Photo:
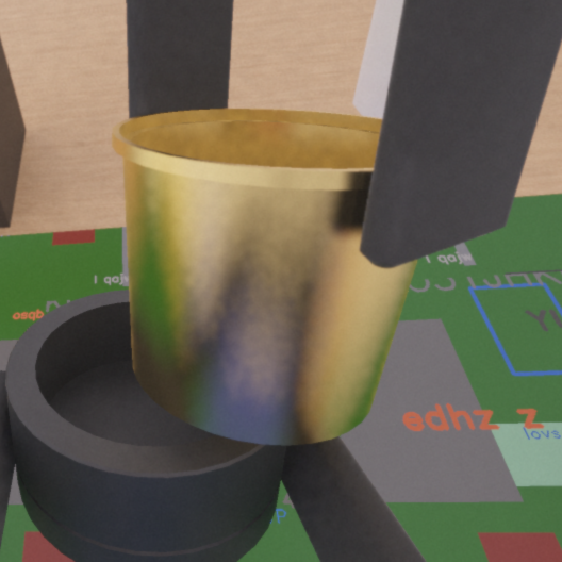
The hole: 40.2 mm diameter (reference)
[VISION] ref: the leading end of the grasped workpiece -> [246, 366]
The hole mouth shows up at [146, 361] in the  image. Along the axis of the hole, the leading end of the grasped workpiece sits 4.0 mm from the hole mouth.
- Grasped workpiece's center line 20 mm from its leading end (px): [259, 254]
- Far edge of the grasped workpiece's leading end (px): [241, 312]
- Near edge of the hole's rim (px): [131, 444]
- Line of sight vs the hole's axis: 52°
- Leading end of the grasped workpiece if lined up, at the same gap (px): [146, 343]
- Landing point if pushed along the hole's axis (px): [244, 385]
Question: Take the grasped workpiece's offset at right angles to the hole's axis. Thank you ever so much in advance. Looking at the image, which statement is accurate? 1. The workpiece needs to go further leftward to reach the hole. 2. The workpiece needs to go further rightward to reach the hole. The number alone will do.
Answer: 1
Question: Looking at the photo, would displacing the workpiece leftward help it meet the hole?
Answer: Yes
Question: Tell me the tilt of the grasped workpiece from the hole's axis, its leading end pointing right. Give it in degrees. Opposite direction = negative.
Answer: -1
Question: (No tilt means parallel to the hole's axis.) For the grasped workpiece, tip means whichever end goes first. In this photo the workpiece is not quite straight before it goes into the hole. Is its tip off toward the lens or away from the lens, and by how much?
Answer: Toward the lens, 6°
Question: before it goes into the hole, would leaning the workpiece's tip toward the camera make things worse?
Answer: yes
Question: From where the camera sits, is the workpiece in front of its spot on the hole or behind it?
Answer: in front
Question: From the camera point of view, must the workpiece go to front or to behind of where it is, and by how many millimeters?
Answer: To behind, 4 mm
